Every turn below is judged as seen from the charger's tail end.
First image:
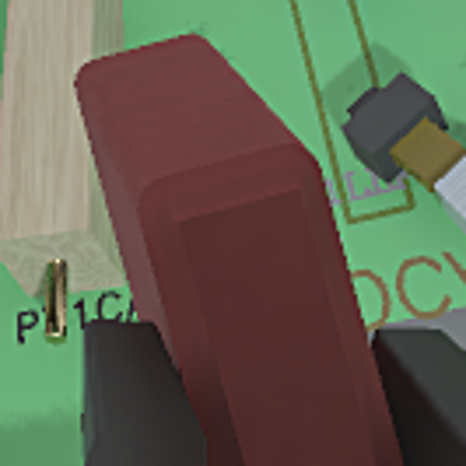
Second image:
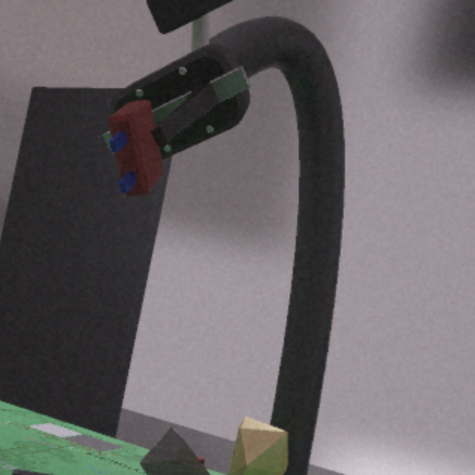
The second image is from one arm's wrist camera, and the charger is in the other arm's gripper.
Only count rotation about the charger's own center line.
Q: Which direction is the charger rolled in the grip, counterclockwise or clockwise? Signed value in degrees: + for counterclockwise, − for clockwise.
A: 17
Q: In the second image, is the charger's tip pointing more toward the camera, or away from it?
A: toward
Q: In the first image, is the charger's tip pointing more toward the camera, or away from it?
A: away
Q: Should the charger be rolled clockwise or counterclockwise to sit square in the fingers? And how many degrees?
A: 17° clockwise
